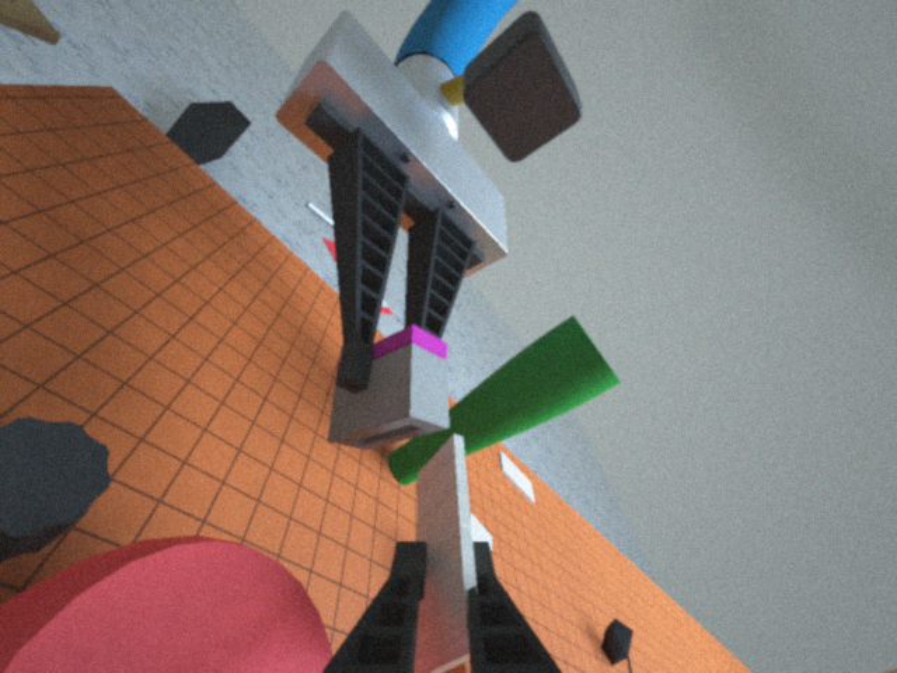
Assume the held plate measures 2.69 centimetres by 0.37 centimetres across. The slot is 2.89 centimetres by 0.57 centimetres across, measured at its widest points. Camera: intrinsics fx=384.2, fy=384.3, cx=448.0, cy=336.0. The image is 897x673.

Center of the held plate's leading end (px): [439, 455]
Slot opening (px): [385, 435]
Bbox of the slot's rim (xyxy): [351, 424, 422, 444]
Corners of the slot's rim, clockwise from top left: [351, 441], [410, 424], [422, 428], [364, 444]
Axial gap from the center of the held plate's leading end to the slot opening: 5 mm
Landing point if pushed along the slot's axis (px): [439, 442]
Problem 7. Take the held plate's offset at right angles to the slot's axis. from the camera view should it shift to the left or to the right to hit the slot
to the left
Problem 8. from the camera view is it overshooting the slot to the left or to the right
to the right
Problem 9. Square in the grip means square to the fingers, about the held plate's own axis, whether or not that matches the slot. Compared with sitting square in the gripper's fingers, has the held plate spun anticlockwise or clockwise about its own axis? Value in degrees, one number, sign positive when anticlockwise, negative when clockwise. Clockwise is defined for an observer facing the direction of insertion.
-29
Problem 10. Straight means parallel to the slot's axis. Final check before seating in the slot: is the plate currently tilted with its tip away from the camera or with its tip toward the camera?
It is tilted with its tip 21° away from the camera.
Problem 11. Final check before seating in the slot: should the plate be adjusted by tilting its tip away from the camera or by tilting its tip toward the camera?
It should be adjusted by tilting its tip 21° toward the camera.
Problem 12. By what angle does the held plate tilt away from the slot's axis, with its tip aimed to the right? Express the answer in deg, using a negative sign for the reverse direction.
0
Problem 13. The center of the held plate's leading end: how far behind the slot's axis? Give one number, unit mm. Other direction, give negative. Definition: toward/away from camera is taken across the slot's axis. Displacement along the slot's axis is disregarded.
9
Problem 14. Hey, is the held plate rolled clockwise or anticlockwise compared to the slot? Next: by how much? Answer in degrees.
Anticlockwise, 19°
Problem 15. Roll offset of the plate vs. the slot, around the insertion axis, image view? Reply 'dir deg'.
ccw 19
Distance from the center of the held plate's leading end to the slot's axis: 21 mm
